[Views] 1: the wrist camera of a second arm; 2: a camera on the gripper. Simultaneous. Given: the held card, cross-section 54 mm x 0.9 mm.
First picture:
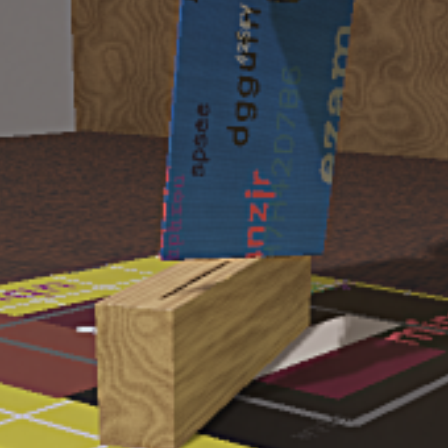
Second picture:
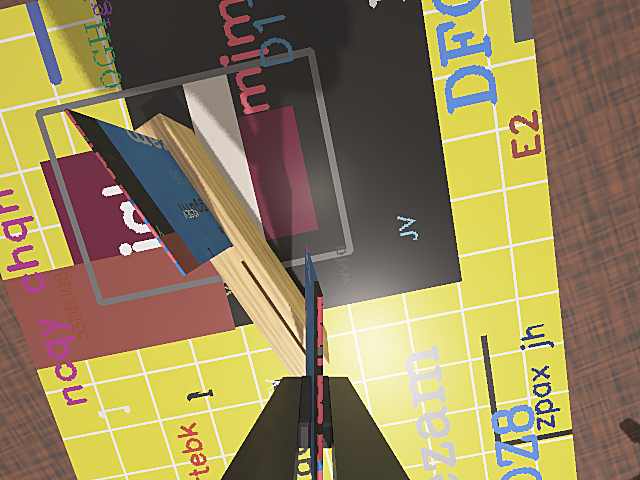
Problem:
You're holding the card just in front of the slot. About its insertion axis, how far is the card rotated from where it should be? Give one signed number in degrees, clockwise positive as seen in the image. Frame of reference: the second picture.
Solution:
+33°
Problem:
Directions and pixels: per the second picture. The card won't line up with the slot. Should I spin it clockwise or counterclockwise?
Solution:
Spin it 33° counterclockwise.
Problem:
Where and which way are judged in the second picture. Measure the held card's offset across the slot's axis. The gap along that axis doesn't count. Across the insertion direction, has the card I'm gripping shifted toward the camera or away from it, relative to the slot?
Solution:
It has shifted toward the camera.
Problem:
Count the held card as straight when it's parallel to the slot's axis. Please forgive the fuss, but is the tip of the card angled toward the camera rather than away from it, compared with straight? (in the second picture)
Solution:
No
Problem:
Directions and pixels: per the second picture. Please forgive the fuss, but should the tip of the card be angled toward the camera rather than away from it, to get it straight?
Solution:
Yes
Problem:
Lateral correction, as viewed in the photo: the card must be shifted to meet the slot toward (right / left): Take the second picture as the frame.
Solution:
Left
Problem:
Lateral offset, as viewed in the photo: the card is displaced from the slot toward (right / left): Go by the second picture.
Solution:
Right
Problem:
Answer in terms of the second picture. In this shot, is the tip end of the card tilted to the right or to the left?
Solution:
It's tilted to the left.
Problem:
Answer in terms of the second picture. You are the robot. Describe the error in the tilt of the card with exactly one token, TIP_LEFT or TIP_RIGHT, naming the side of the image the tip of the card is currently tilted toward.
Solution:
TIP_LEFT
